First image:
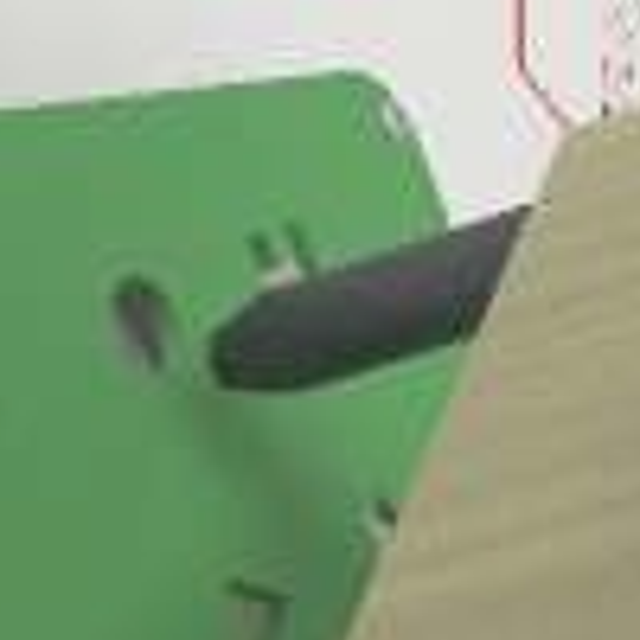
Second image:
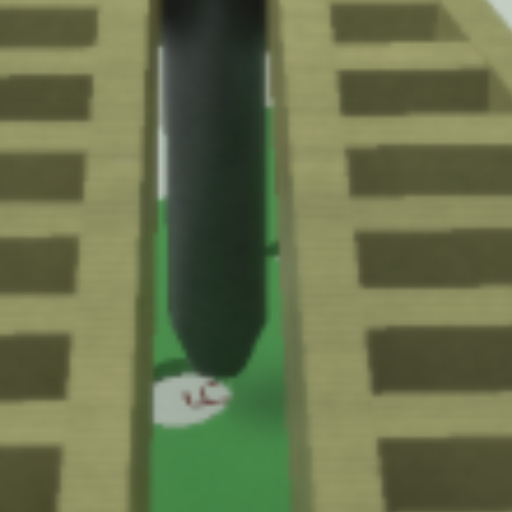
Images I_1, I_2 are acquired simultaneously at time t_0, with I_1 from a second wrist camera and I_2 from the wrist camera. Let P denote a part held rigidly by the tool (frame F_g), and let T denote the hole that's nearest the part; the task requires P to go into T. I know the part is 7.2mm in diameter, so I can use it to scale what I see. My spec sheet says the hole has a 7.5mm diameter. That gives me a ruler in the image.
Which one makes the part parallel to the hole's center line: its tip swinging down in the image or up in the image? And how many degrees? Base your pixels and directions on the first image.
3 deg down

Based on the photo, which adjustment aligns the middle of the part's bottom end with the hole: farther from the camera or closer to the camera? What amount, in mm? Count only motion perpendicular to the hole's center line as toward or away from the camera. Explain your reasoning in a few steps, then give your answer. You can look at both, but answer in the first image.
The first image: tip at (223, 361), hole at (149, 329)
The second image: tip at (219, 361), hole at (181, 391)
Let g be the gap along the axis, d the offset away from the first image's camera, and s the offset downward in the first image
s ≈ 3.8 mm
In the first image it looks 3.7 mm out along the axis: 0.84 g + 0.54 d - 0.01 s = 3.7
In the second image it looks 2.9 mm across the axis (right is positive): 0.66 d + 0.75 s = 2.9
Solving: g = 4.4 mm, d = 0.1 mm
Answer: 0.1 mm closer

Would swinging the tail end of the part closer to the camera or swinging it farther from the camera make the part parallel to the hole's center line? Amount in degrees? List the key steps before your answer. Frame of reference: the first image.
Tip at (223, 361)
10 mm back along its center line: (357, 317)
If it were straight, that would be at (350, 312)
The difference has a component of 4.6 px farther from the camera
At about 7.2 px/mm, that's 4.6 / 7.2 = 0.6 mm
Its tail end leans asin(0.6 / 10) = 3° that way, so its tip points closer to the camera
Answer: 3 deg closer
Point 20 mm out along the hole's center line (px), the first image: (403, 229)
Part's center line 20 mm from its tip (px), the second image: (216, 132)
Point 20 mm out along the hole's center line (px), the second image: (155, 173)
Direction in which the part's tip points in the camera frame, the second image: [0.00, 0.88, 0.47]
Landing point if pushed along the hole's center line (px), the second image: (224, 406)
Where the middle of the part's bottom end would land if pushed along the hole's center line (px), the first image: (171, 381)

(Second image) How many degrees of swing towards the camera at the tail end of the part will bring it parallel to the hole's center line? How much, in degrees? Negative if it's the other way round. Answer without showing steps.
1
